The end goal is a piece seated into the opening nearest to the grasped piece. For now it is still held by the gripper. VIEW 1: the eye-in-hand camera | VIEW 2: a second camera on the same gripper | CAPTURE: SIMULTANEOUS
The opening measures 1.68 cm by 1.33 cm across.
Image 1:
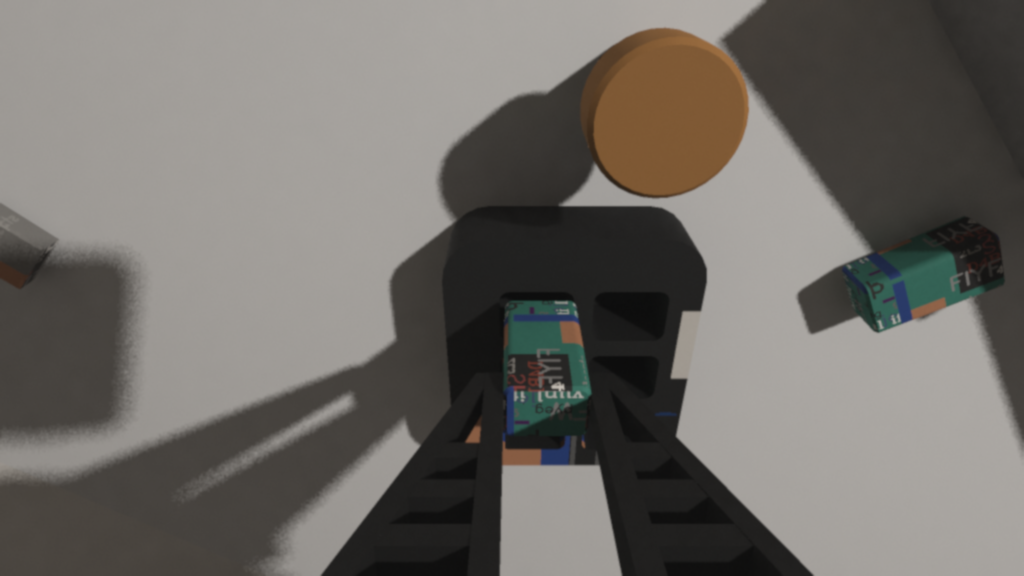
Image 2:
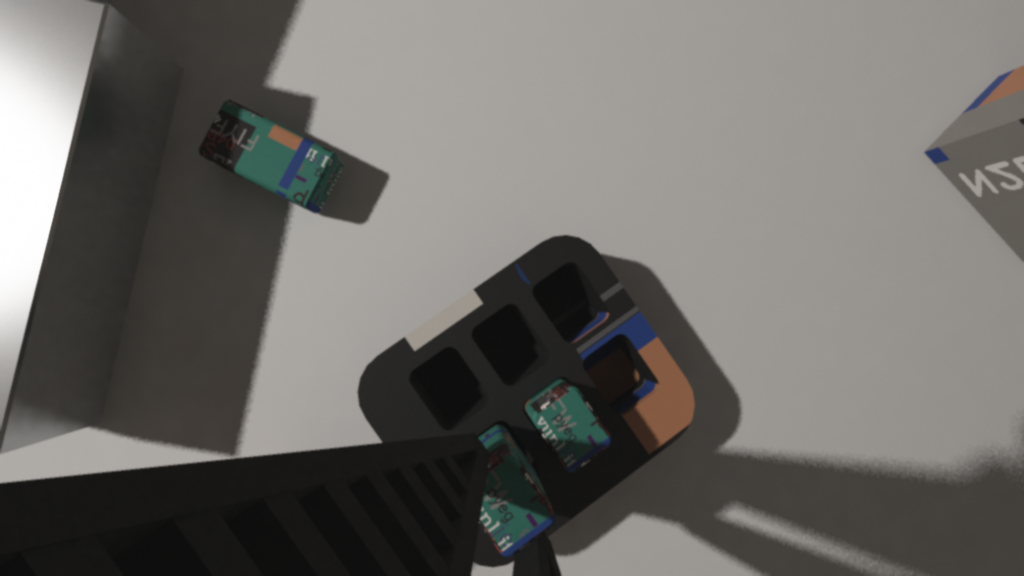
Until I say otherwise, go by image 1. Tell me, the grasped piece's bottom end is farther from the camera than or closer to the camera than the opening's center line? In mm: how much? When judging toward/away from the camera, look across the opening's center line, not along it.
Closer, 0.4 mm
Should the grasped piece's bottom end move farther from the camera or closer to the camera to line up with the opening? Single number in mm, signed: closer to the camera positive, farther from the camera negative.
-0.4
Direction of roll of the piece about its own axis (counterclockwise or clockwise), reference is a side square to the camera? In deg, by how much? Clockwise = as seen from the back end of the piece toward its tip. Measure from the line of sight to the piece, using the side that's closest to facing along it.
Clockwise, 4.9°
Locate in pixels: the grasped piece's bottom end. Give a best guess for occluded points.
(539, 322)
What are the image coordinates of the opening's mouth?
(536, 317)
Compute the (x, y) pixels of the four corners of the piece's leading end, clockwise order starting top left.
(507, 301), (573, 301), (570, 341), (508, 341)
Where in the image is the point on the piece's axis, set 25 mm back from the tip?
(545, 398)
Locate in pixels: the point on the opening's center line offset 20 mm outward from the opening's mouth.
(539, 373)
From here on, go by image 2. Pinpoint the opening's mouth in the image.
(500, 462)
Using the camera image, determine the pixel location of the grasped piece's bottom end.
(498, 463)
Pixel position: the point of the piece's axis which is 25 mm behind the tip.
(506, 499)
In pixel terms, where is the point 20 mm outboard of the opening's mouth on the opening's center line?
(507, 488)
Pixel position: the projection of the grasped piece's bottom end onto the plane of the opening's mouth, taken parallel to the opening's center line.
(497, 460)
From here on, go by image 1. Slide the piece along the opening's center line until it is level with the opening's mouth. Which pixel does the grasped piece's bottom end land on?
(539, 315)
